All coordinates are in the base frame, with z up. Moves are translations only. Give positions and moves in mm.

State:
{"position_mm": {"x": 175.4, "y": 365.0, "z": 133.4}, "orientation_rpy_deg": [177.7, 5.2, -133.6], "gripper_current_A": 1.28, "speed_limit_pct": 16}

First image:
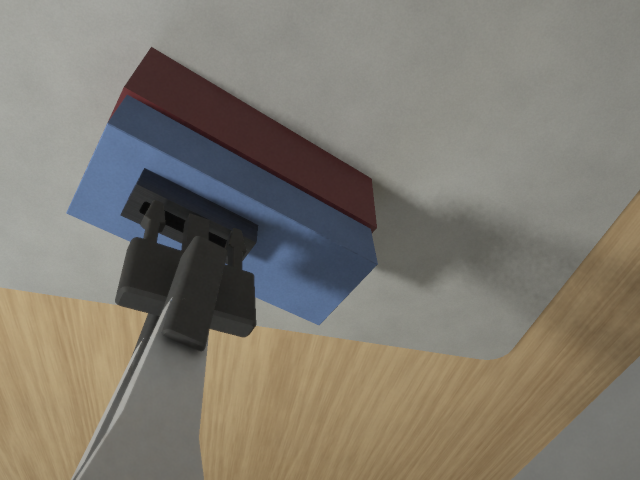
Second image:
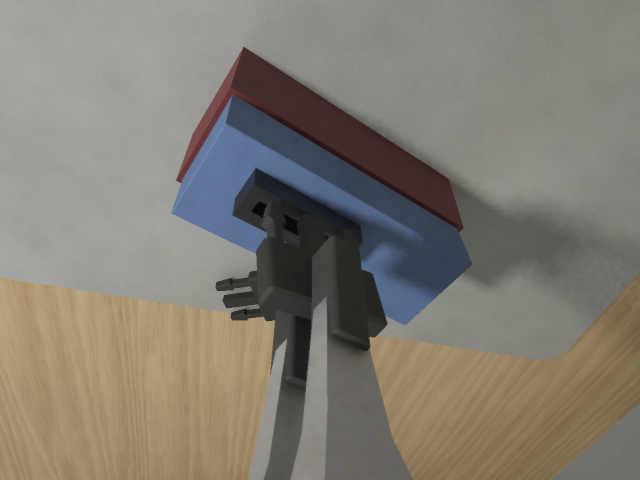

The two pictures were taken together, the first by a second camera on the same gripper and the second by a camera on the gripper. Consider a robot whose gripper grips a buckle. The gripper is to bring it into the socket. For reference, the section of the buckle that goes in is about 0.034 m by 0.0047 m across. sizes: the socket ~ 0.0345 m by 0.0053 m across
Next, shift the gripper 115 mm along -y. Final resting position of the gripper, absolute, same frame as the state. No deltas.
{"x": 175.4, "y": 250.0, "z": 133.4}
